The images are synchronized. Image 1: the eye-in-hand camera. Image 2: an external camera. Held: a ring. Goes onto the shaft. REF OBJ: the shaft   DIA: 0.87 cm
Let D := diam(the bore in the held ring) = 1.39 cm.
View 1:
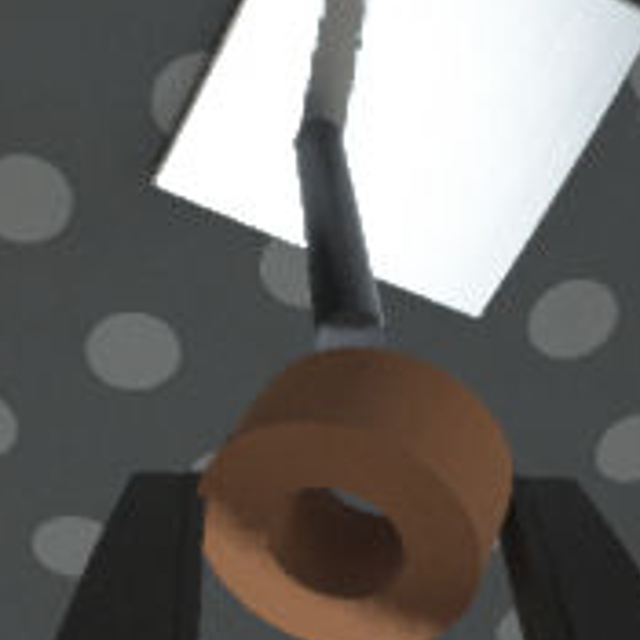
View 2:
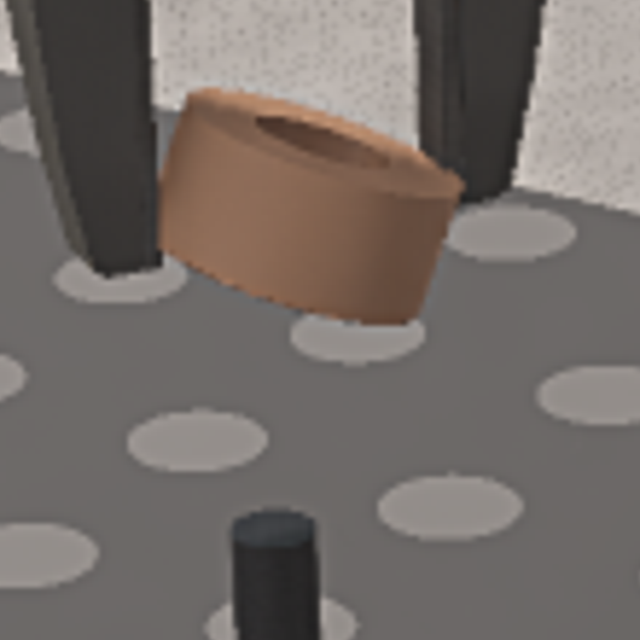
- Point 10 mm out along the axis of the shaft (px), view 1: (357, 385)
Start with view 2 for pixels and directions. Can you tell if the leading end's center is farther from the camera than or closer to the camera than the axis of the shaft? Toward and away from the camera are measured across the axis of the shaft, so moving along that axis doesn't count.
Closer
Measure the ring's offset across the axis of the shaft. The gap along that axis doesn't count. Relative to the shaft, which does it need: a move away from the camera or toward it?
away
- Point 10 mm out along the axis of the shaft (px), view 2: (270, 437)
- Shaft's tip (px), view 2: (273, 528)
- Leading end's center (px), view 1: (377, 462)
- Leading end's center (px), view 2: (280, 270)
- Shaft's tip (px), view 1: (350, 339)
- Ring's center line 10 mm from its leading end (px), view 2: (312, 175)
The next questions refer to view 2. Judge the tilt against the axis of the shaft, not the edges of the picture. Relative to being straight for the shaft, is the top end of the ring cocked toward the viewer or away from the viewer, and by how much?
Away from the viewer, 10°
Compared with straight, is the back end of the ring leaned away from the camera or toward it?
Away from the camera
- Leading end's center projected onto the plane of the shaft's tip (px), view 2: (290, 544)
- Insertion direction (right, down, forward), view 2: [0.08, 0.93, 0.37]
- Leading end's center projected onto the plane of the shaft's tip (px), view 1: (353, 311)
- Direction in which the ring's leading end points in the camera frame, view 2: [-0.29, 0.93, 0.23]
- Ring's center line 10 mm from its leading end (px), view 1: (345, 522)
